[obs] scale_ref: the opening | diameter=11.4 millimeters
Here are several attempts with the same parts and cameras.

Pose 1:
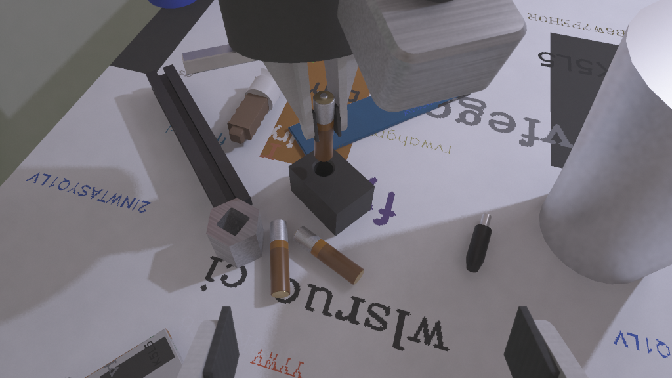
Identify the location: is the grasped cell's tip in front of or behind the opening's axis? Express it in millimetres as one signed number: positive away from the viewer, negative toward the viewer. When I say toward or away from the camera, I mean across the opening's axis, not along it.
0.0
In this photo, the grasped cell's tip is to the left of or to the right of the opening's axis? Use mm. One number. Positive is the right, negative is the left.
0.0
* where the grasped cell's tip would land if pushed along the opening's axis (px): [323, 167]
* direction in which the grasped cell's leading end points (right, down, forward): [-0.03, 0.57, 0.82]

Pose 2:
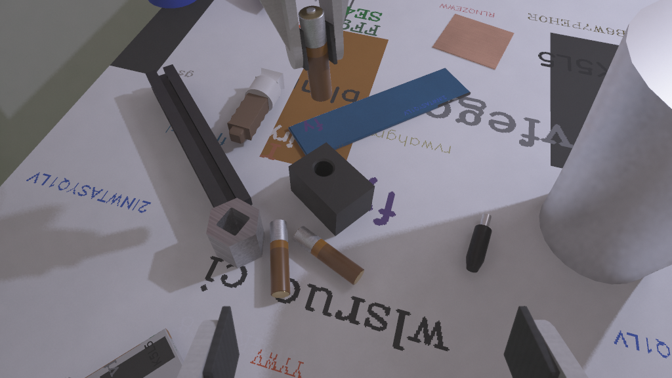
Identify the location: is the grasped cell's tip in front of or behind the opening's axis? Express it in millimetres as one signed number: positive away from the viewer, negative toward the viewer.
3.4
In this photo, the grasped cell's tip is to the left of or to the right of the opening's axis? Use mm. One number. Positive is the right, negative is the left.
-1.1
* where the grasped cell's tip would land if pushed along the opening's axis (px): [321, 163]
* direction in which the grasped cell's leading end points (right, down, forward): [0.07, 0.59, 0.81]

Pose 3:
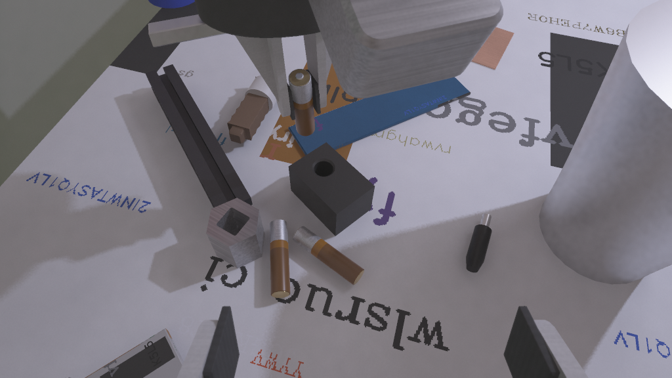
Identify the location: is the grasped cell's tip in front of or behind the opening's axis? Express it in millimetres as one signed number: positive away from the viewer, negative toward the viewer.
8.9
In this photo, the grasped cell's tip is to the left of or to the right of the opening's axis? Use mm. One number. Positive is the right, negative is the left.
-9.7
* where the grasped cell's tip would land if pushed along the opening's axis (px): [307, 156]
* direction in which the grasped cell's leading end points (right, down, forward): [0.00, 0.40, 0.92]

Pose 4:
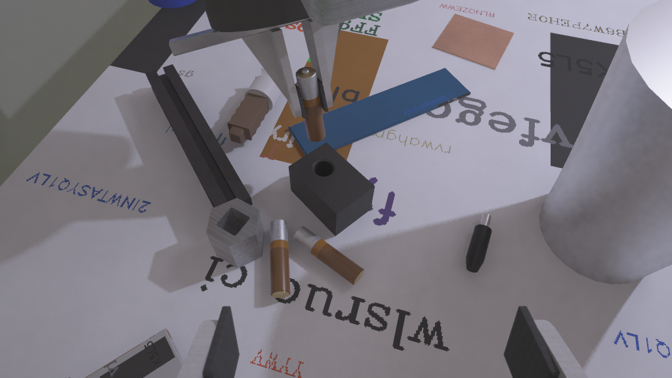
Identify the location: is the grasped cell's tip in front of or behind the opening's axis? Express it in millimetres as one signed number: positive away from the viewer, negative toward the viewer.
13.9
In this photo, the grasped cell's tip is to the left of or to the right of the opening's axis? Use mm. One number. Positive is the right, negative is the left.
-3.9
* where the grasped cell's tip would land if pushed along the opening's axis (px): [316, 149]
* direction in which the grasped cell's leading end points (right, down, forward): [0.09, 0.65, 0.76]
